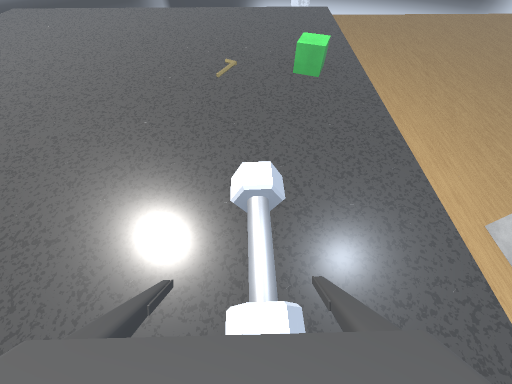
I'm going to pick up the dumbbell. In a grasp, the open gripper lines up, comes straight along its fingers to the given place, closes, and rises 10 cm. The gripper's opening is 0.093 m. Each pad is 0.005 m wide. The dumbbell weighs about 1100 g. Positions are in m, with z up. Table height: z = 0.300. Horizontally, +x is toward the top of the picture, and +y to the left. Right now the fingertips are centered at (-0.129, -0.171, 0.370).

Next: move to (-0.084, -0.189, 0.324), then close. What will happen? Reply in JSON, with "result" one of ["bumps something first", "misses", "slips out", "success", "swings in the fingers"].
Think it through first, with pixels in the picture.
Open fingertips: (218, 242) and (312, 240)
Their height above the table: 0.024 m
Way in: clear.
The fingers overlap it by 0.020 m from their tips.
Width at the pads: 0.023 m
Once gripped, the pads press on it head-on.
Weight: about 1100 g
Center of mass: (260, 245)
The pads can hold that.
Answer: {"result": "success"}
